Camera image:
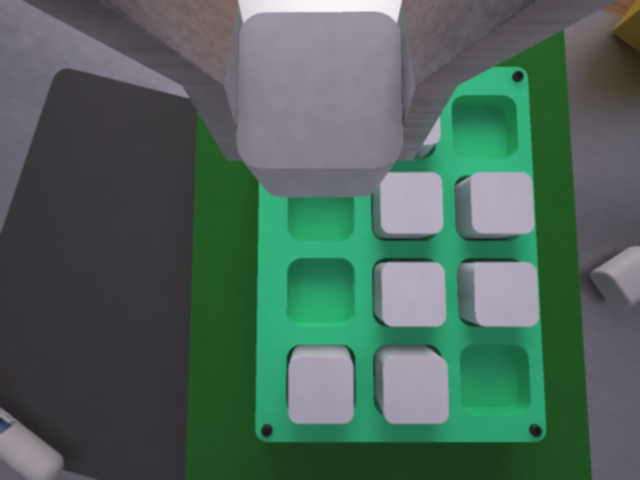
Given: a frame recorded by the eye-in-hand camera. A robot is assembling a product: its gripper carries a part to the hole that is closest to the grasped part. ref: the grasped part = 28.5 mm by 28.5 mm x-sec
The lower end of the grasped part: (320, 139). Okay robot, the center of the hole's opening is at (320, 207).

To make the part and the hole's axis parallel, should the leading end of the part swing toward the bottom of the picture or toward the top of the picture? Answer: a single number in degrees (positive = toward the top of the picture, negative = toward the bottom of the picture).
0
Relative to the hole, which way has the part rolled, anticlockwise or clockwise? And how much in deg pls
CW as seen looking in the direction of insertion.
0°
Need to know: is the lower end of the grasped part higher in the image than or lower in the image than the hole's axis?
Higher
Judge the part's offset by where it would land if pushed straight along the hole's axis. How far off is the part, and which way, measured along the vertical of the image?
1.8 mm toward the top
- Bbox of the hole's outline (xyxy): [287, 174, 354, 240]
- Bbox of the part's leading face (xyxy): [261, 82, 380, 197]
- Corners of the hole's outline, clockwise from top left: (287, 174), (354, 174), (354, 240), (287, 240)
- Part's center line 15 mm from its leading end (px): (320, 109)
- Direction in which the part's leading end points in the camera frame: [0.01, 0.08, 1.00]
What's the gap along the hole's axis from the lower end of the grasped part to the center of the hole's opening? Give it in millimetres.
Can't tell exactly when looking along the axis: probably 77 to 94 mm. A side view would help.
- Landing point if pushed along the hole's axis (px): (320, 204)
